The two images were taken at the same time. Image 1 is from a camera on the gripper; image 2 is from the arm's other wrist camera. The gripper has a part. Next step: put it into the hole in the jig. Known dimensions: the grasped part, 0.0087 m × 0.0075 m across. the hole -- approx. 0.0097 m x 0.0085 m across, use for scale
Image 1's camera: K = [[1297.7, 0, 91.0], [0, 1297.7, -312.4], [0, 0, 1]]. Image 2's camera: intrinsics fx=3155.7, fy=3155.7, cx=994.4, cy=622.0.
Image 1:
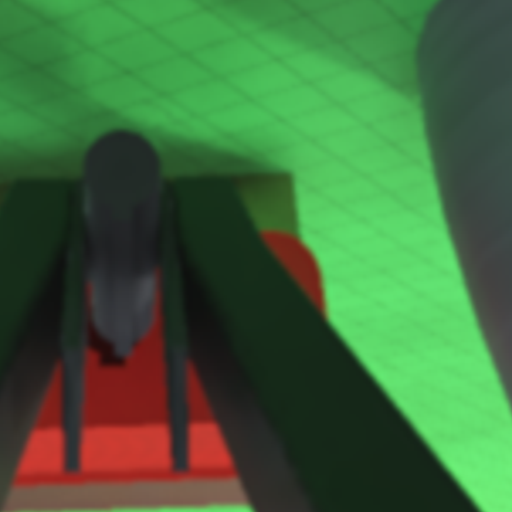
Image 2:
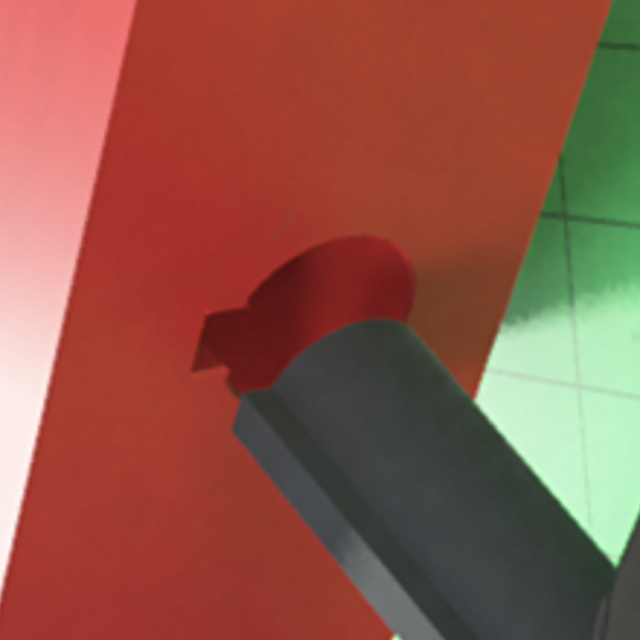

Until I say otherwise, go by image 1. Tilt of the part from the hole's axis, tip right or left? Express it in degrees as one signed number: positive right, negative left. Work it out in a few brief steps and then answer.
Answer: Tip at (123, 310)
30 mm back along its center line: (122, 222)
If it were straight, that would be at (122, 222)
The difference has a component of 0.0 px left
At about 9.73 px/mm, that's 0.0 / 9.73 = 0.0 mm
Its rear end leans asin(0.0 / 30) = 0° that way
Answer: 0
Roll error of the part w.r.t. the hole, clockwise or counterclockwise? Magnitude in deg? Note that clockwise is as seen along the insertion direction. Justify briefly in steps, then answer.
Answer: Across its tip, its midline runs from (93, 311) to (154, 310)
Matched to the hole, that would run from (93, 311) to (154, 309)
So it's rolled about 2° clockwise
Answer: 2° clockwise
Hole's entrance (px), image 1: (111, 317)
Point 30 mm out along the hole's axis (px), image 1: (107, 230)
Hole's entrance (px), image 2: (320, 323)
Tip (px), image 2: (342, 391)
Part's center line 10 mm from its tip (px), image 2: (480, 557)
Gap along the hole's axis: 2.4 mm
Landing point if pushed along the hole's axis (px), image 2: (311, 353)
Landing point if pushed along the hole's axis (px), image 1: (123, 316)
